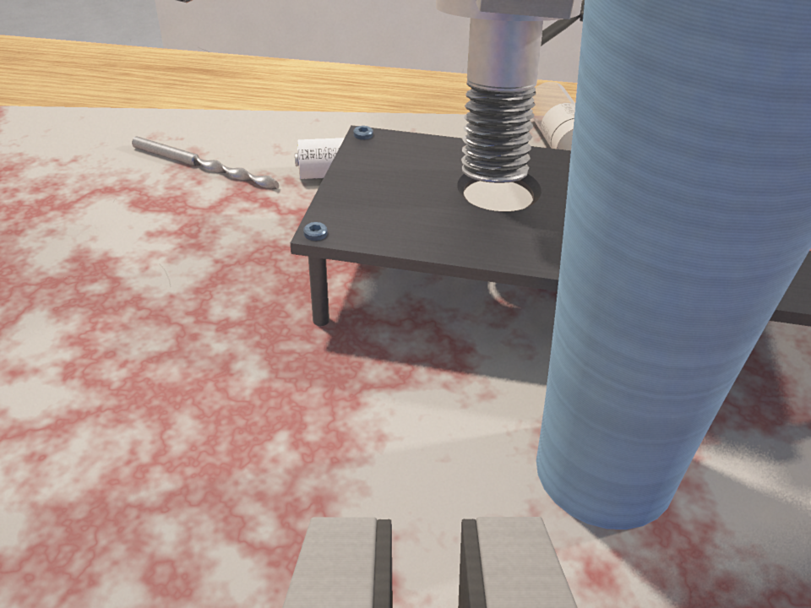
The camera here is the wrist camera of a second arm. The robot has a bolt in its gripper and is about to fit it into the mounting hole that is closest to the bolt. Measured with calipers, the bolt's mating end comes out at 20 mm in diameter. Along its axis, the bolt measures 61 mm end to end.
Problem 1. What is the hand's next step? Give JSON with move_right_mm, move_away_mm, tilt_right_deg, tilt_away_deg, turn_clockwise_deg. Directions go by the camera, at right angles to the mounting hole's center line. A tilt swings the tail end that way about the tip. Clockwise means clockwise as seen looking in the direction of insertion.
{"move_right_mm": 1.9, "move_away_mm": -0.7, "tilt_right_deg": 2, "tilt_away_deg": -12, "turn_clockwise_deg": 0}
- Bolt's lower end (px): (494, 172)
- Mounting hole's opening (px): (499, 187)
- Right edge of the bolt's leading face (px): (525, 174)
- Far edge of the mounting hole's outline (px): (501, 169)
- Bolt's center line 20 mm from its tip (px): (499, 104)
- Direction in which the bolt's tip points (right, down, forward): [-0.02, 0.87, 0.49]
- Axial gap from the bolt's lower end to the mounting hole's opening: 4.5 mm
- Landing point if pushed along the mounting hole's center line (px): (493, 185)
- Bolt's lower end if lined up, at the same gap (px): (500, 174)
